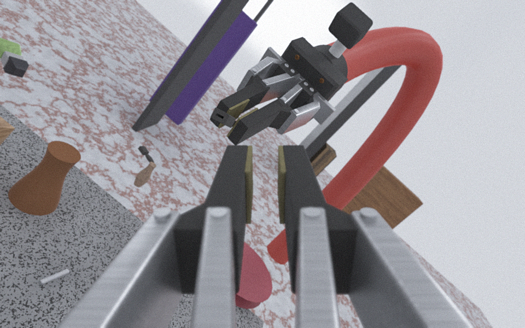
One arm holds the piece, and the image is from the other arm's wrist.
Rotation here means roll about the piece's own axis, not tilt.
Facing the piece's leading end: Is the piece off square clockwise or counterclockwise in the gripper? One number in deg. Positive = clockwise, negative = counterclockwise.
-16

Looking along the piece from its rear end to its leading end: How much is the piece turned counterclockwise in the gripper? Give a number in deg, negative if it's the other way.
-16

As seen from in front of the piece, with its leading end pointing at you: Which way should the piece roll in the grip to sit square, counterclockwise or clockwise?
Clockwise

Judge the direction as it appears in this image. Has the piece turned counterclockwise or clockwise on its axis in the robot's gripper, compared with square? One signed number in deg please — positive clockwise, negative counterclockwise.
-16

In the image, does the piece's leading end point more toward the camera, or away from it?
Toward
